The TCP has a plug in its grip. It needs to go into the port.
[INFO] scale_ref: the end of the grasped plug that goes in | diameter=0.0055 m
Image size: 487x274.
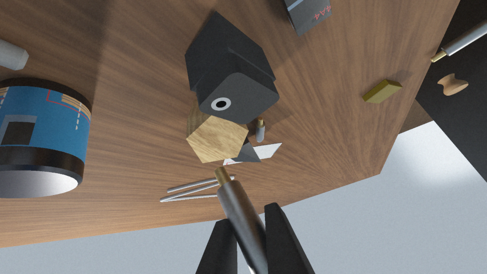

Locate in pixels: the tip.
(219, 169)
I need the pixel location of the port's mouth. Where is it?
(221, 104)
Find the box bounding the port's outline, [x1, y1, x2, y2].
[215, 100, 226, 107]
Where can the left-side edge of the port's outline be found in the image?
(215, 105)
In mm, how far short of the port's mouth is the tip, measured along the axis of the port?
34.9 mm
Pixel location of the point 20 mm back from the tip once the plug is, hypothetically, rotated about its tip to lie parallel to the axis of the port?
(228, 215)
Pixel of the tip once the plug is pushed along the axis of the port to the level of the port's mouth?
(206, 108)
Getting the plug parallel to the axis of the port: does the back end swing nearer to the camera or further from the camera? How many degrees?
further, 16°
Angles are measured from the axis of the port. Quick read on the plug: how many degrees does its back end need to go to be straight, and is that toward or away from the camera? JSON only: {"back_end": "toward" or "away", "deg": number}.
{"back_end": "away", "deg": 16}
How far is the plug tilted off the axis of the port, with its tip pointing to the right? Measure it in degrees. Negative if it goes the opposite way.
-13
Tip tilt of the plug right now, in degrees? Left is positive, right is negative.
+13°
